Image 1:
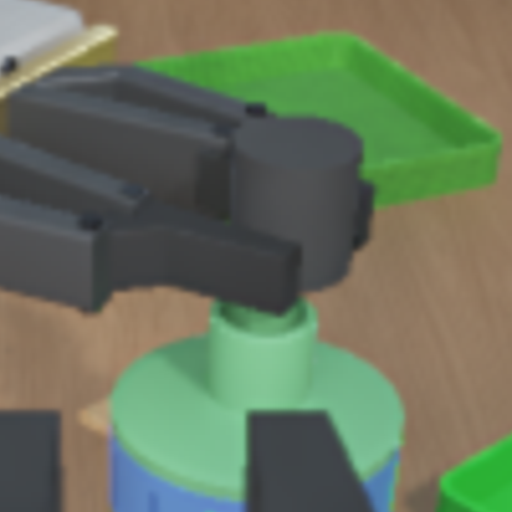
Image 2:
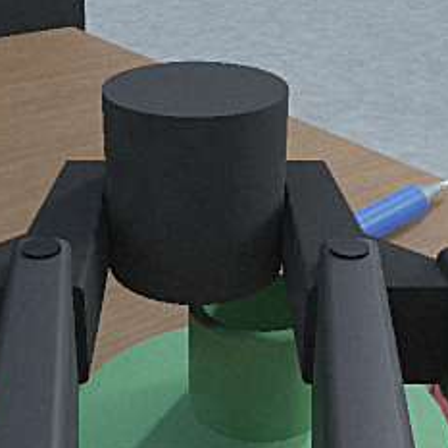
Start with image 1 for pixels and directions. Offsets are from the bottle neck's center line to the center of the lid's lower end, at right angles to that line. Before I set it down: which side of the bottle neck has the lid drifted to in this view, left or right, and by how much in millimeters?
Right, 4.3 millimeters
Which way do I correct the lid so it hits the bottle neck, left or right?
left
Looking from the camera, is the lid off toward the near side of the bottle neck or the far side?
Far side
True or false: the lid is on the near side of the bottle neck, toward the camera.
False
